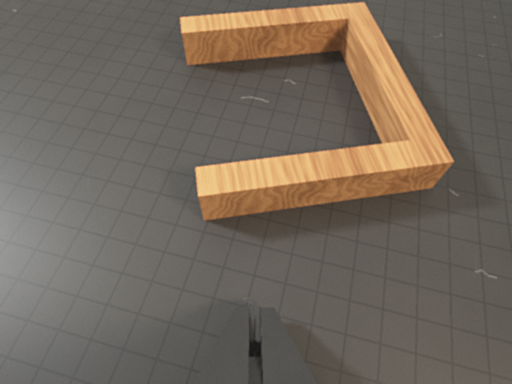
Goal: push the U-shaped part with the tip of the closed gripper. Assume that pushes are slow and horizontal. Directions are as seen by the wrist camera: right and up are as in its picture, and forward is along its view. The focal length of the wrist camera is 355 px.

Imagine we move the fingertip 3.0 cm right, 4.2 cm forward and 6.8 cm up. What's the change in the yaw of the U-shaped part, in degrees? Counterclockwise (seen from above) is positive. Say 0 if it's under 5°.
0
